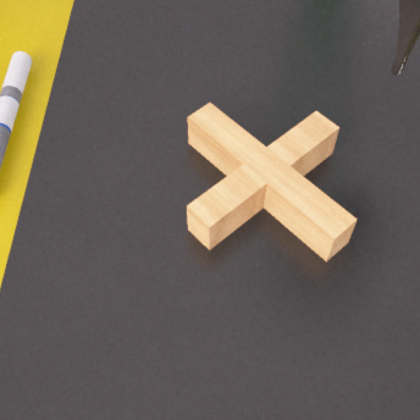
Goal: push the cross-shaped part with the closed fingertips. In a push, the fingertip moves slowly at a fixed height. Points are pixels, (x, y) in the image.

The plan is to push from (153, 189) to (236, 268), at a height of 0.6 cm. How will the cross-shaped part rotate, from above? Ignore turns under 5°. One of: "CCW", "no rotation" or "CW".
CCW
